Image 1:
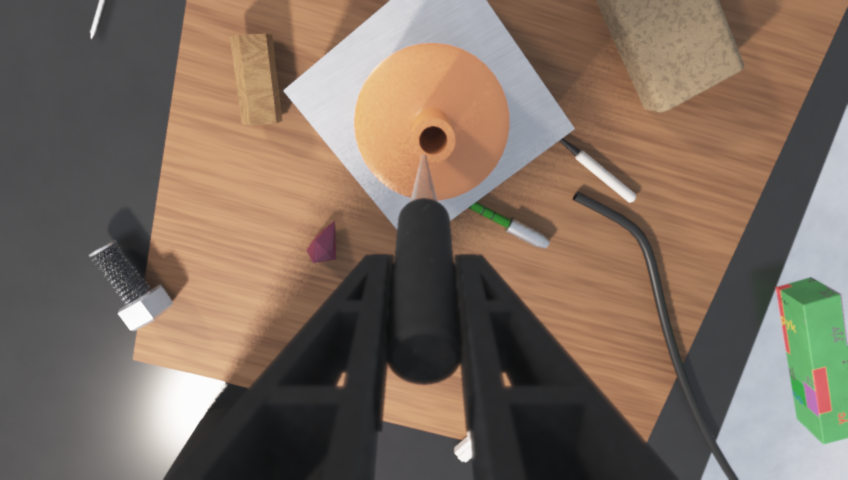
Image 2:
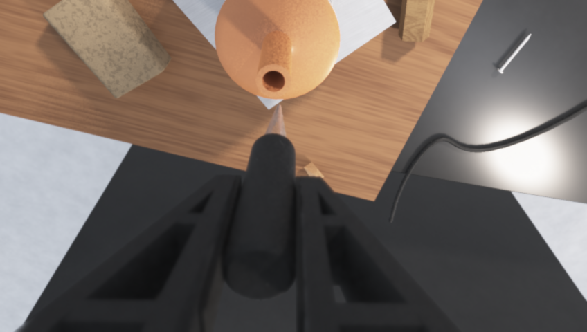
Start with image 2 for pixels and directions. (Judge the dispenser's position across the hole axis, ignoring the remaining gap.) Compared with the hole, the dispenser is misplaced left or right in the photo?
Right
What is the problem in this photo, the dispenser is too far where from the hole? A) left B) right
B
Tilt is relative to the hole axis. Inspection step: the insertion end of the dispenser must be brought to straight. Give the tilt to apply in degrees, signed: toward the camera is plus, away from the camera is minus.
11°
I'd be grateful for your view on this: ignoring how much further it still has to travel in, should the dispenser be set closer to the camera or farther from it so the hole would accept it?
farther
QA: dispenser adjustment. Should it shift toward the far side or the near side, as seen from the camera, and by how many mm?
Far side, 1.5 mm
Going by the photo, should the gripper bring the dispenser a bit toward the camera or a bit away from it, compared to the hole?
A bit away from the camera, 1.5 mm.
